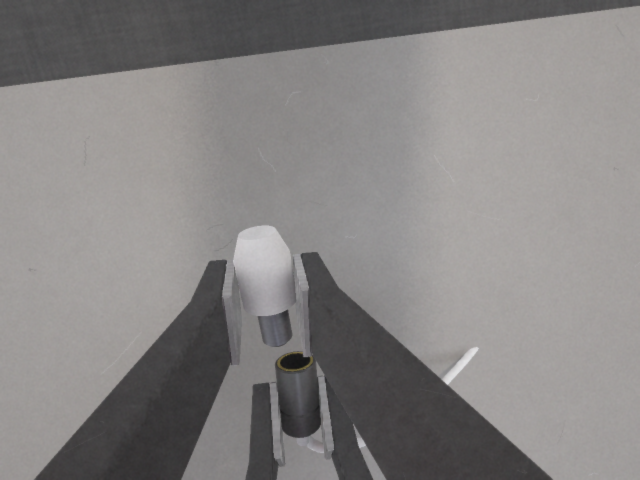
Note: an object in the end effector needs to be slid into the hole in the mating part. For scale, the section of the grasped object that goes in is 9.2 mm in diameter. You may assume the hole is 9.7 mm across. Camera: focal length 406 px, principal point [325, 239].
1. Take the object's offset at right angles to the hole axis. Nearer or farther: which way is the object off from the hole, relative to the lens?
Nearer
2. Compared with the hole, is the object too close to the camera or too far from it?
Too close
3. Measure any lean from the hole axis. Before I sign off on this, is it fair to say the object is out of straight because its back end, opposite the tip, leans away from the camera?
No
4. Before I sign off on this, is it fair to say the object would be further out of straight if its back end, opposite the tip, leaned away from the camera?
No
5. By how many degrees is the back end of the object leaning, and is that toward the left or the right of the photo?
4°, toward the left.
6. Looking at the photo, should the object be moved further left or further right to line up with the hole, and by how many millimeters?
Further right, 4.6 mm
